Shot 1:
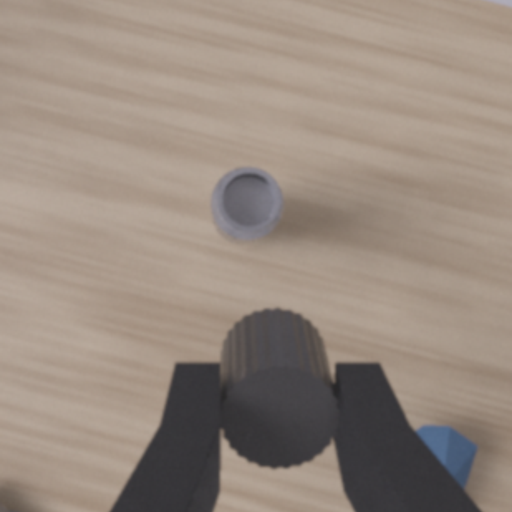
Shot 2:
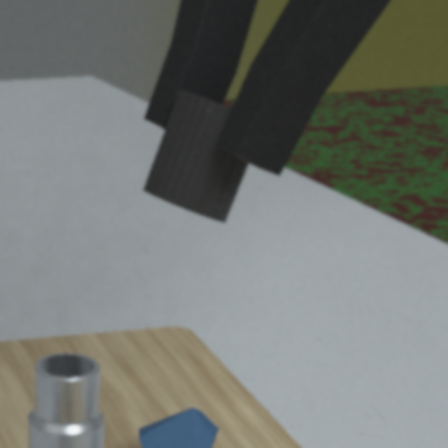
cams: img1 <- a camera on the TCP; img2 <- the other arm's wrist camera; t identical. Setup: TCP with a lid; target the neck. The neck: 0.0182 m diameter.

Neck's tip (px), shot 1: (249, 199)
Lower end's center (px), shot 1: (273, 355)
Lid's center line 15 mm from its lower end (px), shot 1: (276, 388)
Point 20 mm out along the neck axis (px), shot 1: (252, 194)
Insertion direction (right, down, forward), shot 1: [-0.01, 0.00, 1.00]
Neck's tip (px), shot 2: (67, 365)
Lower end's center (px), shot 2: (184, 206)
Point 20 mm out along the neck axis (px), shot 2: (68, 295)
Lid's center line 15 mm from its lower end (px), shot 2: (204, 151)
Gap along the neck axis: 38 mm
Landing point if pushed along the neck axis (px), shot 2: (174, 335)
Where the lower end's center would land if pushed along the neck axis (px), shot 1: (264, 339)

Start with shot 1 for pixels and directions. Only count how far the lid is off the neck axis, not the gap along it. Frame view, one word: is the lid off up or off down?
down

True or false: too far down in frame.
True

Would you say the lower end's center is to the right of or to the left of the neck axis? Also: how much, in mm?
4 mm right

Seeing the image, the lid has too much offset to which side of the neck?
The right

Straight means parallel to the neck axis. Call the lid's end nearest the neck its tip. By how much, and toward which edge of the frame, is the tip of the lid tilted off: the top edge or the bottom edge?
21° toward the top edge

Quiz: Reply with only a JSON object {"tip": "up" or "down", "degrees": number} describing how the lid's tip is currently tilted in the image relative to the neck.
{"tip": "up", "degrees": 21}
